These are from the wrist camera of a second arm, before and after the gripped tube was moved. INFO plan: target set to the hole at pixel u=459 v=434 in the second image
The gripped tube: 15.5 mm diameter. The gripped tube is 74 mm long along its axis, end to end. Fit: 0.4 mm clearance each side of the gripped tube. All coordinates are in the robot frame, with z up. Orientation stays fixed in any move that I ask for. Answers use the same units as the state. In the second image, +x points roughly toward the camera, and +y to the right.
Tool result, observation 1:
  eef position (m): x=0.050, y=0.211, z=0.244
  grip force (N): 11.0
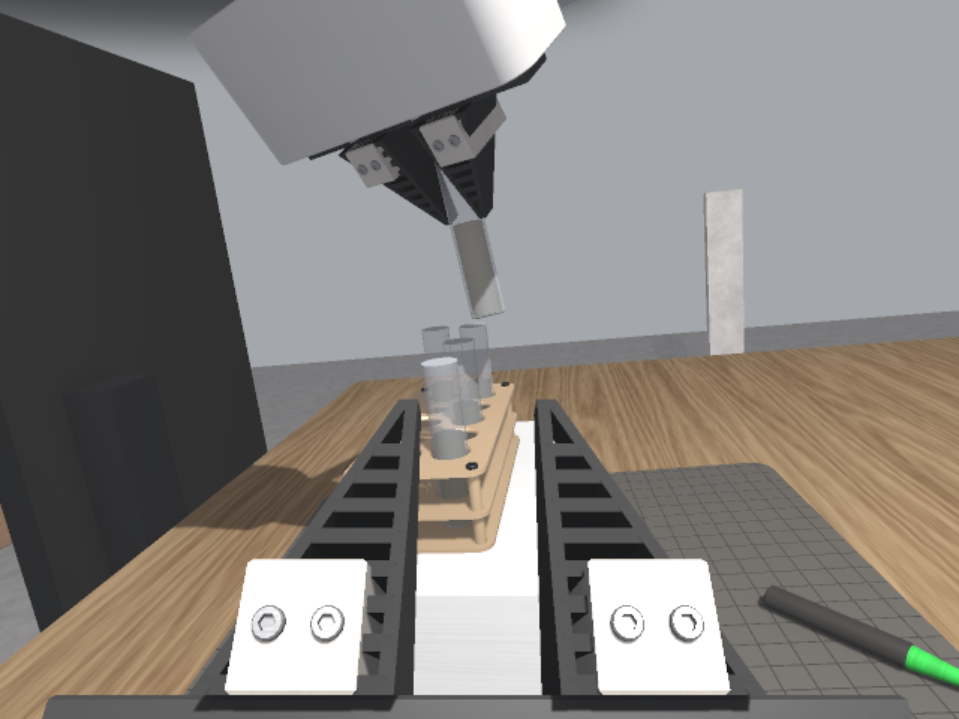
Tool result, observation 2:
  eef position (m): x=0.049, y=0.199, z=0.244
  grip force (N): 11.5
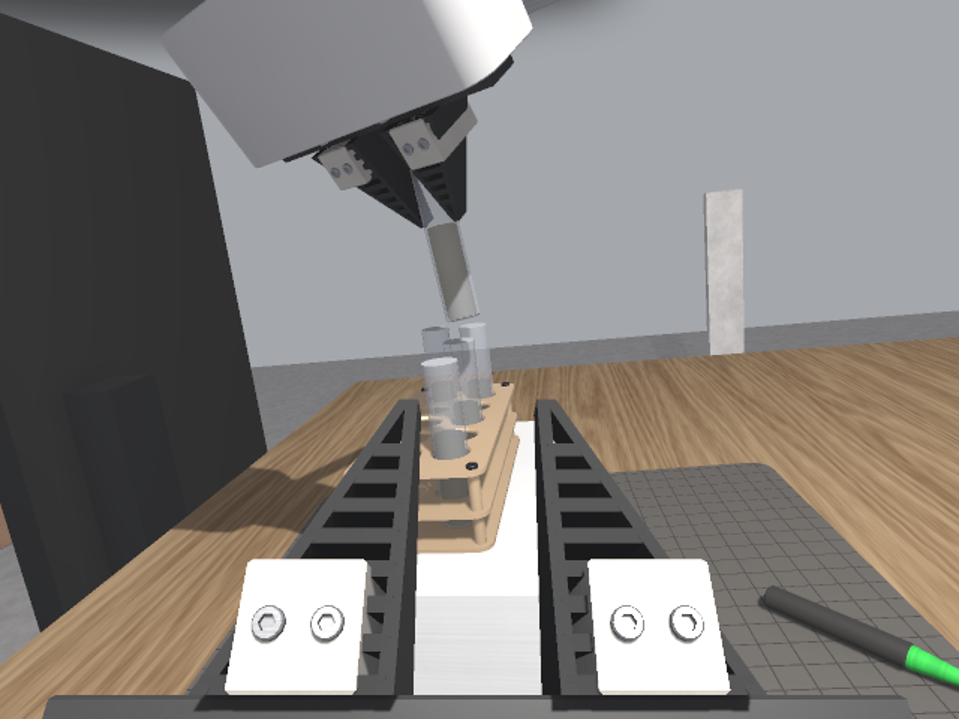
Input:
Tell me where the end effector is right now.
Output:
x=0.049, y=0.199, z=0.244

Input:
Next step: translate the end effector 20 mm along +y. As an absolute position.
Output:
x=0.049, y=0.219, z=0.244

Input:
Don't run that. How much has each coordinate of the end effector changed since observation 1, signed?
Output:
x=-0.001, y=-0.012, z=0.000
